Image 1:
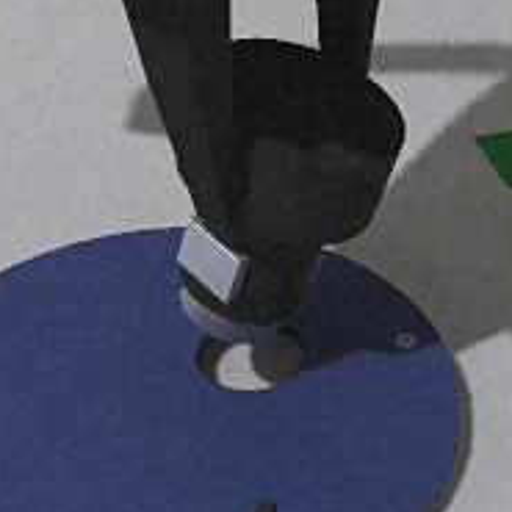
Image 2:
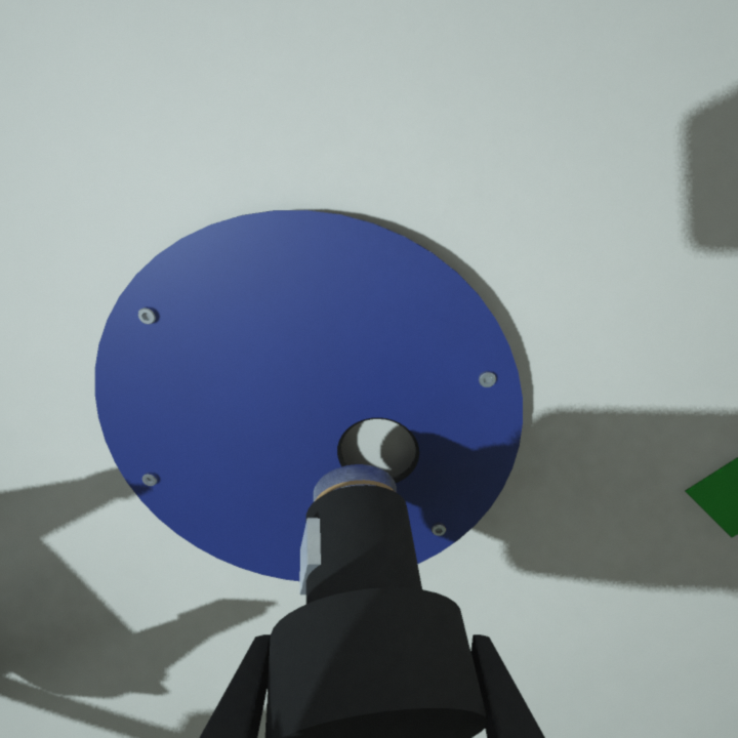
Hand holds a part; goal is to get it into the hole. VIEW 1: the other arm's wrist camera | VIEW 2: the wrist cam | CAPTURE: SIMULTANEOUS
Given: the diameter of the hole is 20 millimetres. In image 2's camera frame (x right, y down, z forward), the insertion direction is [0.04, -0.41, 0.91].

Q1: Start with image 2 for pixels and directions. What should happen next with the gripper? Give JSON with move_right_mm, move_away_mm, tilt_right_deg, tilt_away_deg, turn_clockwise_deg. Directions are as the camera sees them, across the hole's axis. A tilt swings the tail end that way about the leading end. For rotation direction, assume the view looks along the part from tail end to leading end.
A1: {"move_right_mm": 5.2, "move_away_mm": -0.3, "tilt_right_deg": -10, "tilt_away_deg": -16, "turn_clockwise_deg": 0}
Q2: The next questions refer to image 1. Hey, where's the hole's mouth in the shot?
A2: (251, 352)
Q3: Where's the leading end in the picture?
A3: (231, 309)
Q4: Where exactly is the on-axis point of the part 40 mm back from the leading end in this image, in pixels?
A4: (291, 135)
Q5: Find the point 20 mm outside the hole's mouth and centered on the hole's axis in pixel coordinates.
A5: (245, 272)
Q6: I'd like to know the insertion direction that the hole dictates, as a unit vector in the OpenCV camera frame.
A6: [-0.03, 0.74, 0.68]
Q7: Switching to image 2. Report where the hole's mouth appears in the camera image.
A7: (378, 453)
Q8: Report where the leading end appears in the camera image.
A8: (354, 488)
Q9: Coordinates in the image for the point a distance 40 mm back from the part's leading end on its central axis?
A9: (373, 688)
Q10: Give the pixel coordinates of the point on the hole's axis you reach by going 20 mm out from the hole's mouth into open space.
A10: (375, 505)
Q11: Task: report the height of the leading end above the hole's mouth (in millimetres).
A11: 14.6 mm
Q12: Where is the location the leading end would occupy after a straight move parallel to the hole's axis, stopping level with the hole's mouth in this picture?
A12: (358, 452)
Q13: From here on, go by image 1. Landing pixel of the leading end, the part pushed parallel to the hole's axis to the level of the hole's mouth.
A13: (236, 367)
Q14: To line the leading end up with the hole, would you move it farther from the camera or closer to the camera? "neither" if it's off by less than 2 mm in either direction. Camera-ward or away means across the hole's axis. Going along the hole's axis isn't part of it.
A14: farther
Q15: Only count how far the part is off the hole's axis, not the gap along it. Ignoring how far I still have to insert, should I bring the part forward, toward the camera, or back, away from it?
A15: I should bring it back.
